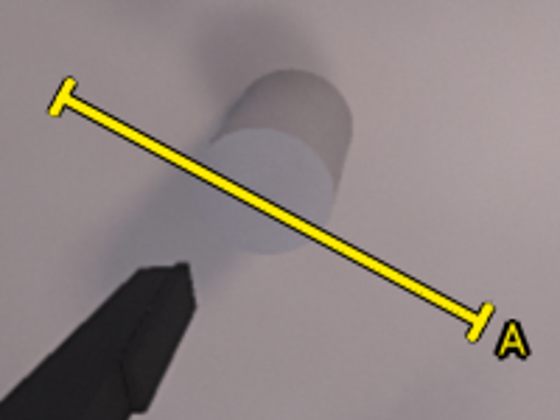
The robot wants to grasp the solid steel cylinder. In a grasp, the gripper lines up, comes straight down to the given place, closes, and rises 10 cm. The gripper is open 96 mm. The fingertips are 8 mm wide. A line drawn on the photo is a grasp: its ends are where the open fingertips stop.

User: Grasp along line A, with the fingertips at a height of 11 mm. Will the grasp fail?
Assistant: Yes
